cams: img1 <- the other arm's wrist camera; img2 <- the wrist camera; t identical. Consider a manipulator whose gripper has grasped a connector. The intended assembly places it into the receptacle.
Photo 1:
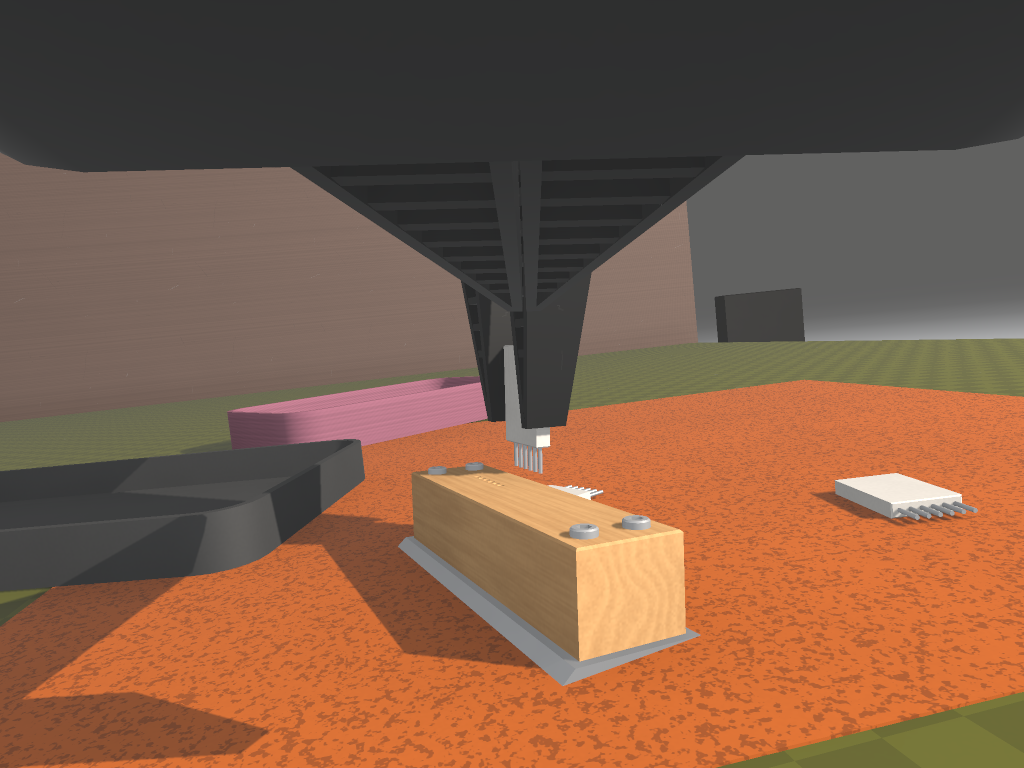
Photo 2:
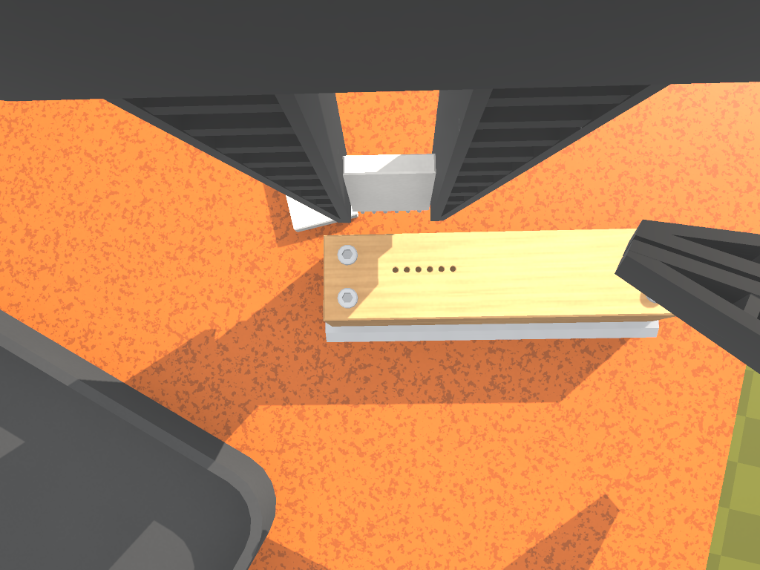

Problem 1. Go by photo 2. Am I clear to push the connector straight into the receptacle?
No. Shift the connector 7 mm right and 13 mm down in the image. Then push it straight in.
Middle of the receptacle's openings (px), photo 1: (489, 480)
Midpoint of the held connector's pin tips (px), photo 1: (528, 469)
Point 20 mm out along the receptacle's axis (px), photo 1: (485, 391)
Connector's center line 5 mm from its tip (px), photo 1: (527, 448)
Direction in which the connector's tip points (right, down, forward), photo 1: [0.03, 1.00, 0.05]
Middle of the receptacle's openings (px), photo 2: (423, 269)
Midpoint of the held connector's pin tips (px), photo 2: (391, 211)
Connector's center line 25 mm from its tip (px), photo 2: (389, 173)
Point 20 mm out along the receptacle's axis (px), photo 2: (427, 250)
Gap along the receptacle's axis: 0 mm
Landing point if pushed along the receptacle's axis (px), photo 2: (391, 211)
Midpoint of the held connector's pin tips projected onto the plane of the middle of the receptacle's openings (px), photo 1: (528, 470)
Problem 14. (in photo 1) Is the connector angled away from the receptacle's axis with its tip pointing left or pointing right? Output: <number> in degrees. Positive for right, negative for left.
0
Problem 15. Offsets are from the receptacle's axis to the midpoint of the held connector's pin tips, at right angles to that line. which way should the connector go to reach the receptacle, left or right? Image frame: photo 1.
left
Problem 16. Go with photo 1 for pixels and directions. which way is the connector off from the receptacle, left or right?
right
